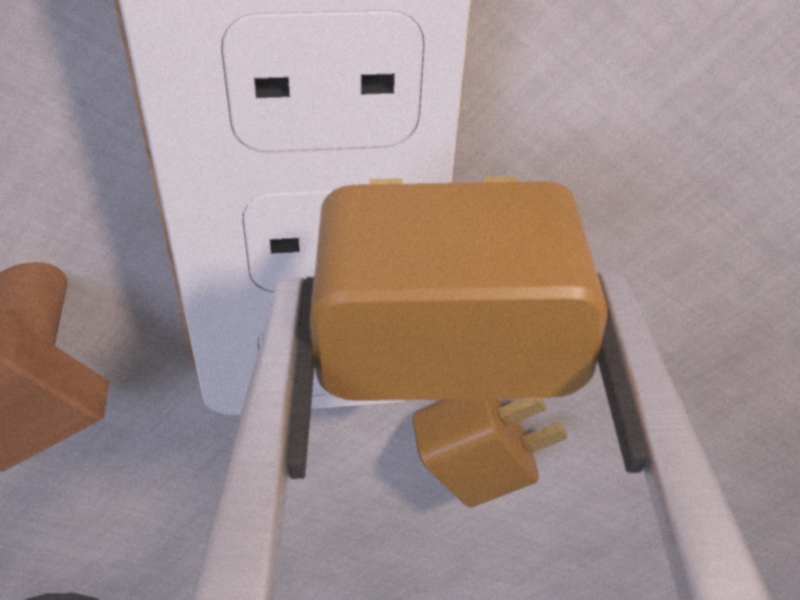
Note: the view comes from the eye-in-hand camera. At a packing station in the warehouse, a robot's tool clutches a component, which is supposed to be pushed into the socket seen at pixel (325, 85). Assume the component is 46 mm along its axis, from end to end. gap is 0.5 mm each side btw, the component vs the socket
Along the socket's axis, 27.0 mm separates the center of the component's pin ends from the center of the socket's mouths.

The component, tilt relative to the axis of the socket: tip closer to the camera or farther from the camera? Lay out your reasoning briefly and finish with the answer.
Tip at [442, 184]
30 mm back along its center line: [451, 285]
If it were straight, that would be at [470, 293]
The difference has a component of 10.2 px closer to the camera
At about 4.07 px/mm, that's 10.2 / 4.07 = 2.5 mm
Its tail end leans asin(2.5 / 30) = 5° that way, so its tip points farther from the camera
So: Farther

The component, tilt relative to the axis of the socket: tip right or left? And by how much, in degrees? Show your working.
Tip at [442, 184]
30 mm back along its center line: [451, 285]
If it were straight, that would be at [470, 293]
The difference has a component of 17.9 px left
At about 5.91 px/mm, that's 17.9 / 5.91 = 3.0 mm
Its tail end leans asin(3.0 / 30) = 6° that way, so its tip points right
So: 6 degrees right

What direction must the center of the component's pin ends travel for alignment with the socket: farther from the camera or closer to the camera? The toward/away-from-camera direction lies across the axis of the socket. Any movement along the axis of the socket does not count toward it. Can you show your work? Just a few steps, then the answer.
Tip at [442, 184], socket at [325, 85]
Gap along the axis ≈ 27.0 mm
Pushed straight in, it lands at [422, 107]
Its miss has a component of 39.5 px farther from the camera
Scale that way ≈ 4.06 px/mm
Offset = 39.5 / 4.06 = 9.7 mm
So: Closer

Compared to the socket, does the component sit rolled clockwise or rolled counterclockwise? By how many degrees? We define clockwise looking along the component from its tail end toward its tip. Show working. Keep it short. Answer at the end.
Across its tip, its midline runs from [369, 185] to [515, 183]
Matched to the socket, that would run from [369, 183] to [514, 186]
So it's rolled about 3° counterclockwise
So: 3 degrees counterclockwise
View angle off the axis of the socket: 32 degrees
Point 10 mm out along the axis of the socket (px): [328, 112]
